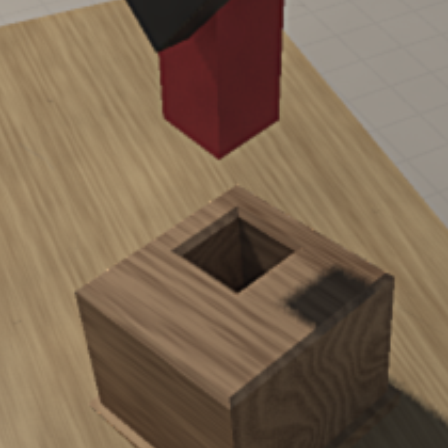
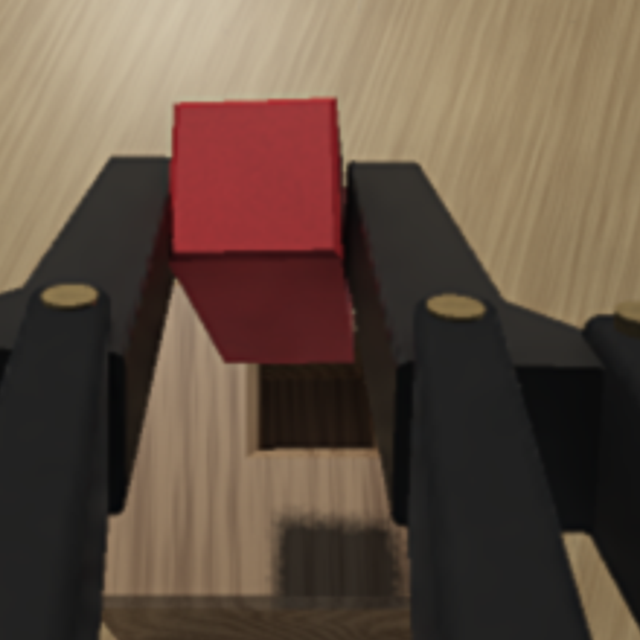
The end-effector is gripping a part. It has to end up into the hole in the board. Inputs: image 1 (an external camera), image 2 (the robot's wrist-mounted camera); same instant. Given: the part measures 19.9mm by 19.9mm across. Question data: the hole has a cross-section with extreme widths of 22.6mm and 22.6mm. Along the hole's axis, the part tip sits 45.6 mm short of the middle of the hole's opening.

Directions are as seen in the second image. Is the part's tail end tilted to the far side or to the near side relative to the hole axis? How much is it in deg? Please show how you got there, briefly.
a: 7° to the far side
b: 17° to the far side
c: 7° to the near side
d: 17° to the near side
If it were straight, the part would be seen about 23° from end-on
It's seen about 16° from end-on
Its tail end leans 23 - 16 = 7° to the near side, so its tip points to the far side
Answer: c

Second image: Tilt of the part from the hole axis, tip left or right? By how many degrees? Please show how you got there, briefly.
Tip at (288, 299)
50 mm back along its center line: (257, 189)
If it were straight, that would be at (279, 136)
The difference has a component of 23.0 px left
At about 8.21 px/mm, that's 23.0 / 8.21 = 2.8 mm
Its tail end leans asin(2.8 / 50) = 3° that way, so its tip points right
Answer: 3° right

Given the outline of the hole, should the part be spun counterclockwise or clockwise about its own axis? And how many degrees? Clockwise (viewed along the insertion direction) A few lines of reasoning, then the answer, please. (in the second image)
Across its tip, its midline runs from (231, 300) to (346, 299)
Matched to the hole, that would run from (231, 301) to (346, 297)
So it's rolled about 1° clockwise
Answer: 1° counterclockwise

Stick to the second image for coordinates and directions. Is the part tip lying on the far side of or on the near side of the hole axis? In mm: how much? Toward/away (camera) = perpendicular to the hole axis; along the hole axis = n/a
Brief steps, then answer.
The second image: tip at (288, 299), hole at (316, 385)
The first image: tip at (220, 121), hole at (237, 248)
Let g be the gap along the axis, d the offset away from the second image's camera, and s the offset to the right in the second image
s ≈ -4.3 mm
In the second image it looks 12.9 mm out along the axis: 0.33 g + 0.94 d + 0.03 s = 12.9
In the first image it looks 31.0 mm out along the axis: 0.75 g + 0.5 d + 0.45 s = 31.0
Solving: g = 45.3 mm, d = -2.0 mm
Answer: 2.0 mm to the near side
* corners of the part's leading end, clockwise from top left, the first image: (168, 121), (222, 86), (273, 122), (219, 159)
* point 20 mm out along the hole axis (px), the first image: (233, 192)
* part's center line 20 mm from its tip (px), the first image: (220, 56)
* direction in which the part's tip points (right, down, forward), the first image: [0.00, 0.62, 0.78]
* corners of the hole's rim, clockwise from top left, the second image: (256, 329), (372, 327), (380, 446), (257, 447)
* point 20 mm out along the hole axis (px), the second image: (316, 346)
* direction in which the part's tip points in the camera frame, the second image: [0.14, 0.46, 0.87]
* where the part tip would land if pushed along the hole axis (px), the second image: (294, 397)
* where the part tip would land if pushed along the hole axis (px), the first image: (232, 259)

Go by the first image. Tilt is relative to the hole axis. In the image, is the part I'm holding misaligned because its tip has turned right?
No

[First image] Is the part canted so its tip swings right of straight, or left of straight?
Left
